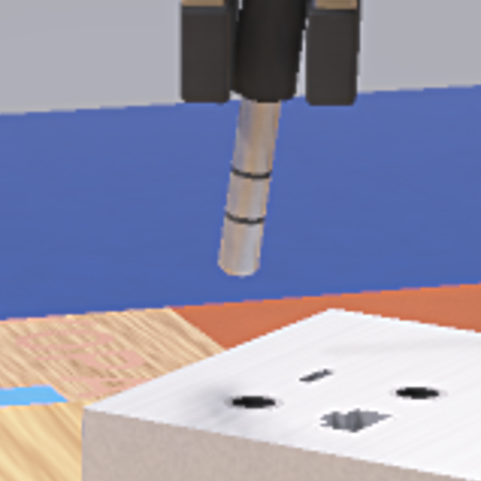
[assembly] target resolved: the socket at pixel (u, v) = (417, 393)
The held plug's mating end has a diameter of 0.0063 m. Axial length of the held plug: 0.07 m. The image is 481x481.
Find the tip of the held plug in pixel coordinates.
(237, 271)

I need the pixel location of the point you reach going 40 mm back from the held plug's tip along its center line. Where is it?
(270, 28)

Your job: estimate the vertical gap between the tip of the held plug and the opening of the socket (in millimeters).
14.9 mm

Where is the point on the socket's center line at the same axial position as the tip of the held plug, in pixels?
(420, 300)

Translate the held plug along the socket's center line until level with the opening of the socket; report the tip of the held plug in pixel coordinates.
(236, 361)

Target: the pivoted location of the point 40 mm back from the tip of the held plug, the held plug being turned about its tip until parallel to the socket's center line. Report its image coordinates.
(240, 20)

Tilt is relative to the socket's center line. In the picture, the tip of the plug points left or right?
left

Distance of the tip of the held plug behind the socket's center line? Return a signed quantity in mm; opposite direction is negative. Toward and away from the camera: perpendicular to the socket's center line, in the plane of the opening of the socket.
17.3

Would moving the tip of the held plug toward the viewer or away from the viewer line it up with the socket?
Toward

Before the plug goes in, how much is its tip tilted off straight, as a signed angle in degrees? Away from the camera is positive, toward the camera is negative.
+6°

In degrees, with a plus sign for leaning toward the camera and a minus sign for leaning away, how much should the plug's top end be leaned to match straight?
-6°
